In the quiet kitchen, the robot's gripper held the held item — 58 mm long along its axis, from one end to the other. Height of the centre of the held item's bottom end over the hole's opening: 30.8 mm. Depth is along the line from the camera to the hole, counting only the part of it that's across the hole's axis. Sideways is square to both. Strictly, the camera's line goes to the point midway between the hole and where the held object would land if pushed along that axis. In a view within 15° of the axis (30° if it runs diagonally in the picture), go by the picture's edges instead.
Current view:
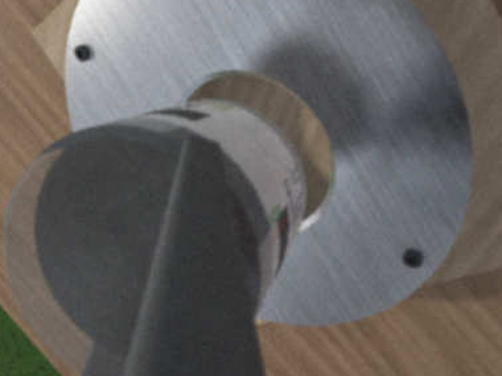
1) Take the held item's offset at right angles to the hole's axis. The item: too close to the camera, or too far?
Too close

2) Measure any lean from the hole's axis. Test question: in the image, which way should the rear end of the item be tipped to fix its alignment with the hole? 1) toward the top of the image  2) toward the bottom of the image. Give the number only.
2

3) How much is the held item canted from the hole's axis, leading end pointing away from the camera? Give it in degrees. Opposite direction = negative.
21

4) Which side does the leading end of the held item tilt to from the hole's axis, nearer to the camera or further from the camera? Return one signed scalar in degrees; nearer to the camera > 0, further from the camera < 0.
-21
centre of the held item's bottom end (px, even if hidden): x=217, y=188
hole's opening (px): x=247, y=158
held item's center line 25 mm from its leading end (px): x=185, y=214
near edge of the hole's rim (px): x=300, y=106
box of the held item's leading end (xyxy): [141, 106, 299, 267]
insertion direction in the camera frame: [0.44, -0.40, 0.80]
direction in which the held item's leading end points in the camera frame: [0.24, -0.15, 0.96]
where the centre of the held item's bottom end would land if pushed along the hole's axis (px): x=265, y=142
